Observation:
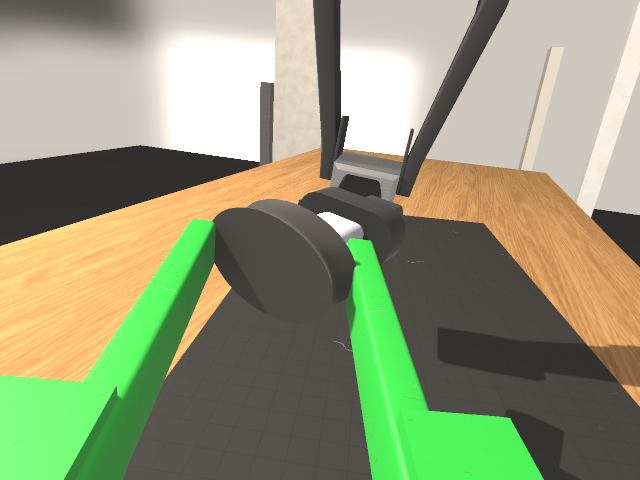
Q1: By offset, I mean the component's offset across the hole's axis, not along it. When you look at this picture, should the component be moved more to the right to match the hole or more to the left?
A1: left
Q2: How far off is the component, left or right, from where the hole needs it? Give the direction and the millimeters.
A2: 13.6 mm right
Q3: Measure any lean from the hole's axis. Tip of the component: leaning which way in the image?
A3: Right
